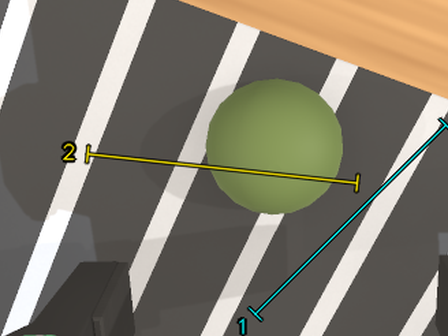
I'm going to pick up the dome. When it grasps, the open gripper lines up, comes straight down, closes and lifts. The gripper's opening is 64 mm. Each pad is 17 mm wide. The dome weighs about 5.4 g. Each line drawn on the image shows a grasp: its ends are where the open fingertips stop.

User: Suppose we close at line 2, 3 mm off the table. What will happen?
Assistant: It's held firmly, and lifts cleanly.
